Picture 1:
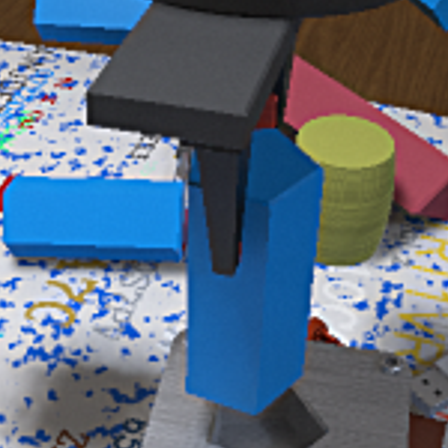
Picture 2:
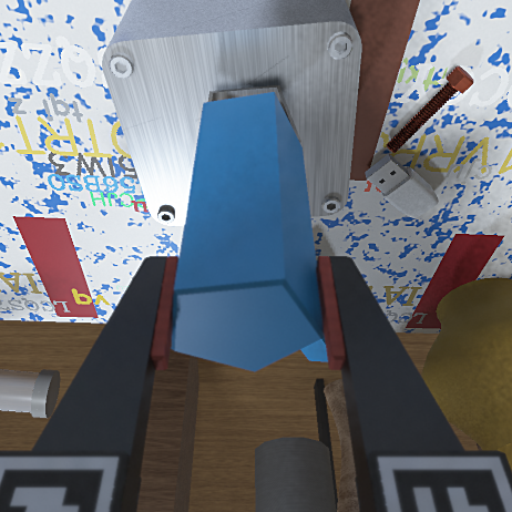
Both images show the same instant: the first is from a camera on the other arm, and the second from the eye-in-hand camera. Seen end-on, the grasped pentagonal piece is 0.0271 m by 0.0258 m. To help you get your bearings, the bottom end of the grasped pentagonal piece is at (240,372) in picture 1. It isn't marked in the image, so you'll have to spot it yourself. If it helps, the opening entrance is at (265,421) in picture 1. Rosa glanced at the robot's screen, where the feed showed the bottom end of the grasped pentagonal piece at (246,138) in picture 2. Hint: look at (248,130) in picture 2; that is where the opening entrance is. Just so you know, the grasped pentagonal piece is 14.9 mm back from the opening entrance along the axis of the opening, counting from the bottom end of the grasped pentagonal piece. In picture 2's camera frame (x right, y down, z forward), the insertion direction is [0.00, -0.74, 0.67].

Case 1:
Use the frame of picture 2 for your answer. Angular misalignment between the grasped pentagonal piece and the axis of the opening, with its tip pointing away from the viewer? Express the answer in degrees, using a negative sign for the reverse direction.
0.1
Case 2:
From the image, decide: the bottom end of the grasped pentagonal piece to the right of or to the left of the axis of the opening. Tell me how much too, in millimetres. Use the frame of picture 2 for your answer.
0 mm
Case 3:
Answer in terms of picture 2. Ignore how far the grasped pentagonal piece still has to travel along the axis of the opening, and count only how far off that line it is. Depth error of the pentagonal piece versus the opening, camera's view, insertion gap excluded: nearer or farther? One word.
nearer
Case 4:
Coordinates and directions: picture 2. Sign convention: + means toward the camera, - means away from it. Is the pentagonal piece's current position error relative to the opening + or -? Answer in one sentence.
The error is +.
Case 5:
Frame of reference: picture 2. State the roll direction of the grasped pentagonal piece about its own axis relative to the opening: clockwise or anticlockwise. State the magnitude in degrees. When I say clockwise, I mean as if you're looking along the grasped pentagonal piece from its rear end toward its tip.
4.4 degrees anticlockwise
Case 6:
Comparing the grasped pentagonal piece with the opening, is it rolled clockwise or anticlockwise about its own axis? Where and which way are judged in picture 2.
anticlockwise
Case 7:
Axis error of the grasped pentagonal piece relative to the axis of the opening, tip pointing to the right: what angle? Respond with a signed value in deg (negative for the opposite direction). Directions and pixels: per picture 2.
0.4
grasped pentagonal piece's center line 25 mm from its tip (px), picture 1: (244,289)
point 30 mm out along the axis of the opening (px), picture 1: (273,328)
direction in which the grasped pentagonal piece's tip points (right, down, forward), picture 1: [0.01, 0.71, 0.70]
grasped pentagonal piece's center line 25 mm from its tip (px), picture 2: (245,203)
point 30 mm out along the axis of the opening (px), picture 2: (248,198)
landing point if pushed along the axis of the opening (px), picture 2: (247,108)
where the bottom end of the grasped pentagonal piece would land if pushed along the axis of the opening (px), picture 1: (237,416)
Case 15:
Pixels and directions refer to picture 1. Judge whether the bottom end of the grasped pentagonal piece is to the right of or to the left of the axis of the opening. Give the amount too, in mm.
7 mm left
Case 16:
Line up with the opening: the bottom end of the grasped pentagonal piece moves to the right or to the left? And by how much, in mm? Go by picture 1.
7 mm right
